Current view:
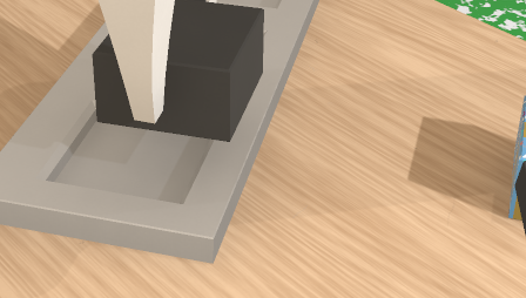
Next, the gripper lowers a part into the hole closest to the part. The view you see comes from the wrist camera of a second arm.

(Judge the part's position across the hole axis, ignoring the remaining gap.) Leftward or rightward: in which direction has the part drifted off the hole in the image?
Rightward
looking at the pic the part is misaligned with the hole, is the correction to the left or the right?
to the left
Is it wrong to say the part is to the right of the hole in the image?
No
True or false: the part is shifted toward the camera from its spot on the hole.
False
